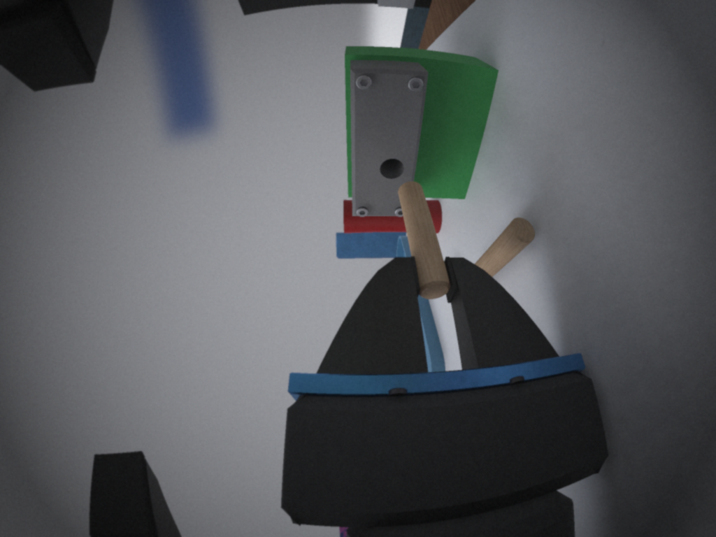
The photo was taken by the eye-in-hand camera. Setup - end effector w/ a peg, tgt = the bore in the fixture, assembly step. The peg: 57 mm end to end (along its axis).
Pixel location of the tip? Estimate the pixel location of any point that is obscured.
x=410, y=189
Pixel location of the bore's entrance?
x=391, y=168
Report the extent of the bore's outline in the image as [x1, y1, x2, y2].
[379, 158, 404, 178]
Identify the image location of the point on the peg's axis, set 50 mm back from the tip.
x=431, y=275
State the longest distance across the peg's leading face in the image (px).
20 px
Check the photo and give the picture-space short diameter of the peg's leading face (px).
15 px
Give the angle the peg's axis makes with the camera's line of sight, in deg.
40 degrees
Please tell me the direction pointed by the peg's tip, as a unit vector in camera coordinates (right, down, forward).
[-0.04, -0.81, 0.59]
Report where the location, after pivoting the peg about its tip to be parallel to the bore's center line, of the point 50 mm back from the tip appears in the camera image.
x=429, y=272
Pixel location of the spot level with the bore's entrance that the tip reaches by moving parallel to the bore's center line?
x=406, y=177
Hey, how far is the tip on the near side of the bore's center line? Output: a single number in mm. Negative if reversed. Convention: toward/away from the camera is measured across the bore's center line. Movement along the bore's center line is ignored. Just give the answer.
-6.9
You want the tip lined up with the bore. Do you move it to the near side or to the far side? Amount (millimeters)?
Near side, 6.9 mm
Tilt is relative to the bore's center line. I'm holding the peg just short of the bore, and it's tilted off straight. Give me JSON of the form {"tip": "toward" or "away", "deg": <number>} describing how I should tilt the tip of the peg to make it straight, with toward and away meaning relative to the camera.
{"tip": "away", "deg": 2}
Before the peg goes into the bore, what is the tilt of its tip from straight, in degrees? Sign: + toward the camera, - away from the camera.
+2°
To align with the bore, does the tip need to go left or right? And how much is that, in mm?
Left, 6.3 mm
